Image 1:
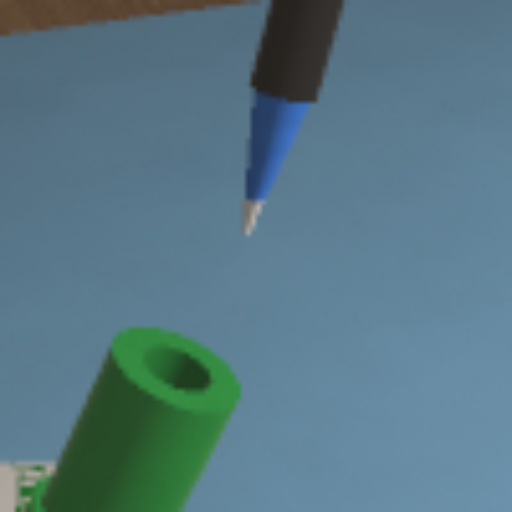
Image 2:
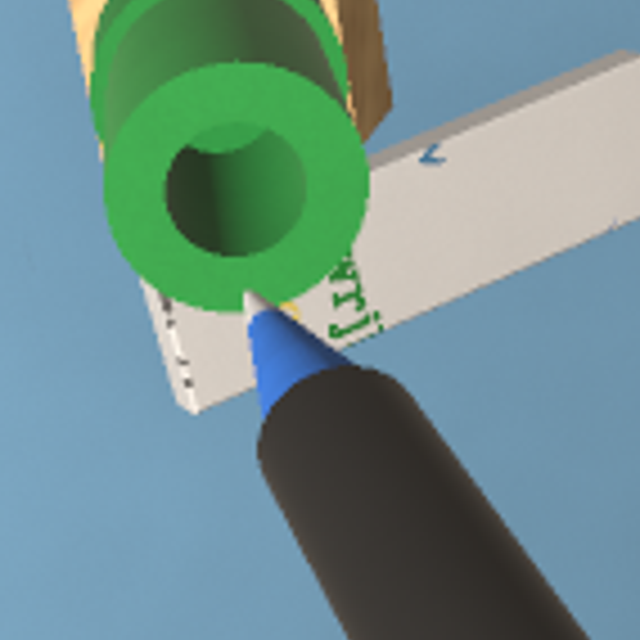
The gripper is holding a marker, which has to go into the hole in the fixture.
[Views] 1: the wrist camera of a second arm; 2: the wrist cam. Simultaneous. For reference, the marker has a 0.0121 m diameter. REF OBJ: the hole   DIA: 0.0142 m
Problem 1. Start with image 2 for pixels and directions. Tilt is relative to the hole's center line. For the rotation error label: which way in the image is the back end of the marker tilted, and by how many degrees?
Right, 10°
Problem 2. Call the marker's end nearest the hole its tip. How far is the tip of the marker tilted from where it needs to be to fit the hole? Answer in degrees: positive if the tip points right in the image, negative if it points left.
-10°
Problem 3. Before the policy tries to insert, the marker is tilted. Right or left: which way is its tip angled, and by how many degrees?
Left, 10 degrees
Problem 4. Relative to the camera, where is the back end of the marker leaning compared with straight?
Away from the camera
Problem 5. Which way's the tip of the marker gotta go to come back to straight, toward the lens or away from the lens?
Away
